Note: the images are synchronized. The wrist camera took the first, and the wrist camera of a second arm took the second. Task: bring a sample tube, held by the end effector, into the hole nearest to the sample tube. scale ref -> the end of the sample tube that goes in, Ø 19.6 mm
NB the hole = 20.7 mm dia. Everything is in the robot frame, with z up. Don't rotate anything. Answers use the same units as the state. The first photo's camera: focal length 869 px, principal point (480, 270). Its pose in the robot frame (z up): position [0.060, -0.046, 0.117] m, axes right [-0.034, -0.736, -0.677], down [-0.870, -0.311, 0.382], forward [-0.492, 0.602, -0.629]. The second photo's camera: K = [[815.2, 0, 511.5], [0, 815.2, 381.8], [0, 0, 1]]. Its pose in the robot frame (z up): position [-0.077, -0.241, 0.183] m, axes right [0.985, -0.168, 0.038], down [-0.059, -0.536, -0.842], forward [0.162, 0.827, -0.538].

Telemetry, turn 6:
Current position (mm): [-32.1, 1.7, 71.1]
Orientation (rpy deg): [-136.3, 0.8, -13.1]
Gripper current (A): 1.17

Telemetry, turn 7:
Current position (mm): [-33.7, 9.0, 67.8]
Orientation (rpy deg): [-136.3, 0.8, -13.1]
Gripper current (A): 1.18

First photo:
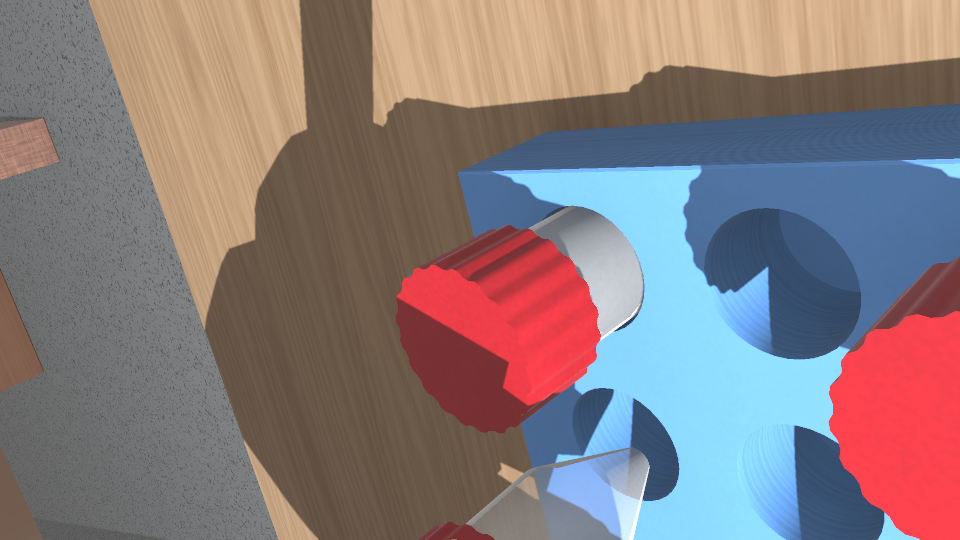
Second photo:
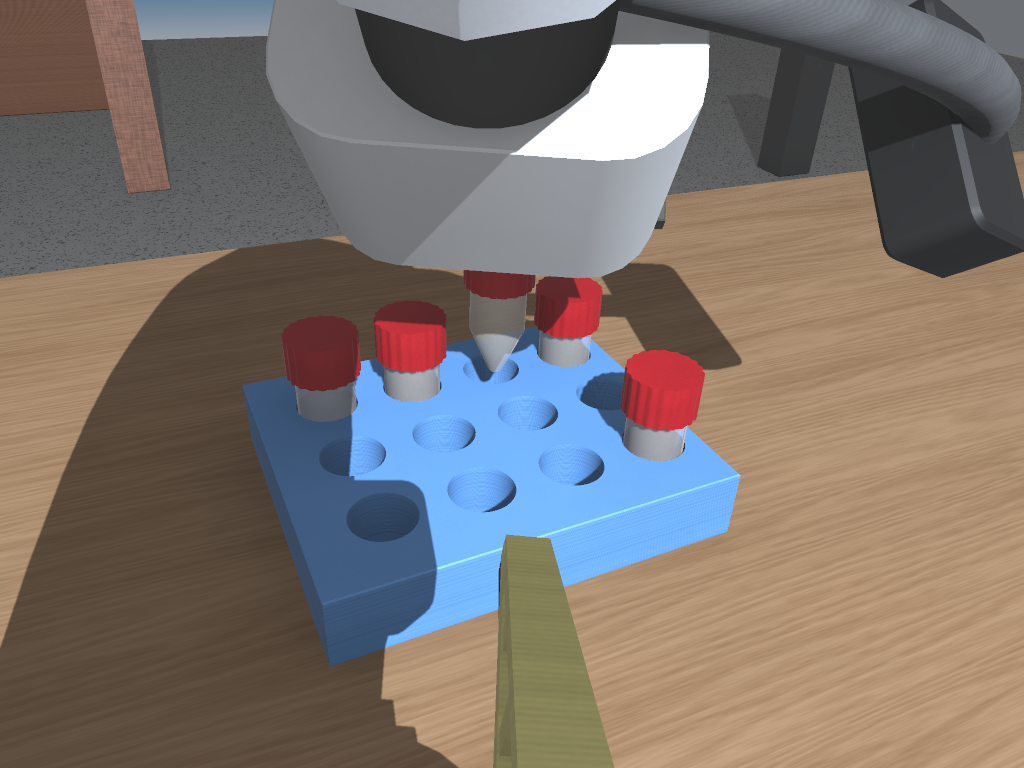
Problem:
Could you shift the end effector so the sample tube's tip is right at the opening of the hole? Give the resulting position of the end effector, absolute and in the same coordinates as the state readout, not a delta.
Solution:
[-34.5, 13.1, 65.1]
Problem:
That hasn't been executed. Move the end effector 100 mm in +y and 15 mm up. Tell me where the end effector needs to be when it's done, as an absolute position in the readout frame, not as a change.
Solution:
[-33.7, 109.0, 82.8]
